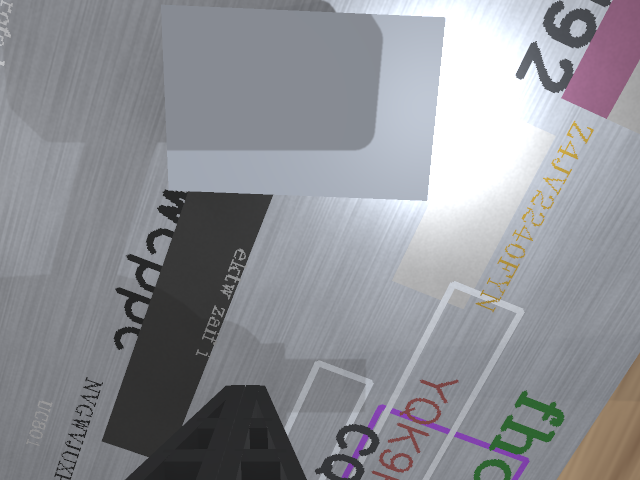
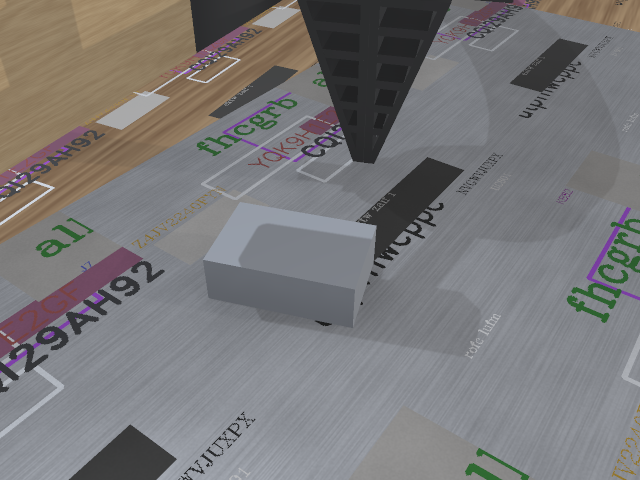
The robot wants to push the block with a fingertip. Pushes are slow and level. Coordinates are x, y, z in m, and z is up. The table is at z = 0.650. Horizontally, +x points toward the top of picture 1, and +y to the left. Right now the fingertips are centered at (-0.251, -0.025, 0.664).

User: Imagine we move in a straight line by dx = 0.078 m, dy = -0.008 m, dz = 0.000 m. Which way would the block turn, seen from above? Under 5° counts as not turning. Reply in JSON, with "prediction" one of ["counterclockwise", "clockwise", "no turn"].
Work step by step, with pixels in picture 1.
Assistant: The push goes from (246, 405) to (272, 69).
In picture 1, it goes mostly up.
The center of mass is at (302, 107).
The push's line passes left of the center of mass.
Pushing up, left of the center of mass, turns it clockwise.
Answer: {"prediction": "clockwise"}

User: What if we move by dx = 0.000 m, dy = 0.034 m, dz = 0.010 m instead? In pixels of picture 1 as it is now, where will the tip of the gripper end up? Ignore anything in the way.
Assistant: (88, 431)
